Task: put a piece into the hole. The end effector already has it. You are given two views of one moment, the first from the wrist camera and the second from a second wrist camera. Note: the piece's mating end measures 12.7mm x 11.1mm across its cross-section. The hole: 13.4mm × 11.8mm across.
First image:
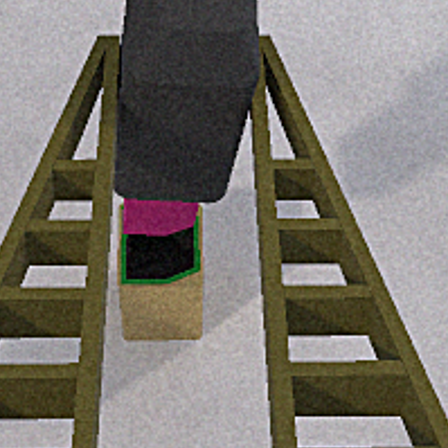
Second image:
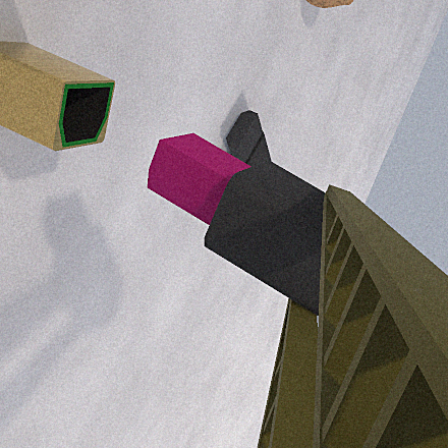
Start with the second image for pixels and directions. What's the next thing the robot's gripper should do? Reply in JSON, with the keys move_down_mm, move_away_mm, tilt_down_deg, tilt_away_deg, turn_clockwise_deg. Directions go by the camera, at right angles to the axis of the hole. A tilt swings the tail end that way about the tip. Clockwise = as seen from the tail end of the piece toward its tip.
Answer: {"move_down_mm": -1.5, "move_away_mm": 3.8, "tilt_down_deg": -6, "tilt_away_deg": -3, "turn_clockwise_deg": -1}
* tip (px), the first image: (158, 200)
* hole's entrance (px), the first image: (160, 243)
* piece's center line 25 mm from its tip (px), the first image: (175, 114)
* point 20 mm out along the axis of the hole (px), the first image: (158, 187)
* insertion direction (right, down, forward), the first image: [-0.02, 0.55, 0.83]
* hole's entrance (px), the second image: (85, 114)
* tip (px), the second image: (167, 159)
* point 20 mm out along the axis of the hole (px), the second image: (164, 150)
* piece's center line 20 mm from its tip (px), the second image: (250, 209)
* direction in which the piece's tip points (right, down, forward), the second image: [-0.85, -0.51, 0.12]
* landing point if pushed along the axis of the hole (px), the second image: (72, 116)
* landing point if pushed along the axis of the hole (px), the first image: (161, 264)
